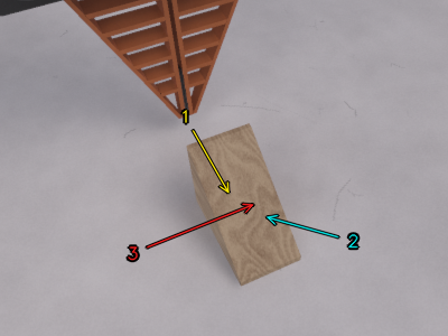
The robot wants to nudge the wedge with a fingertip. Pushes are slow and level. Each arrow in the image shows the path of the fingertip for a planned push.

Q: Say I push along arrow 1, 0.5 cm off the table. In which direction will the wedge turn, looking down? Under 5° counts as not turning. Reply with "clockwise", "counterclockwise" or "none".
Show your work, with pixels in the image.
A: The push goes from (193, 130) to (228, 192).
In the image, it goes mostly down.
The center of mass is at (238, 200). Projected to the push's height, it's at (239, 210).
The push's line passes through the center of mass.
Pushing down, through the center of mass, slides it with almost no turn.
Answer: none
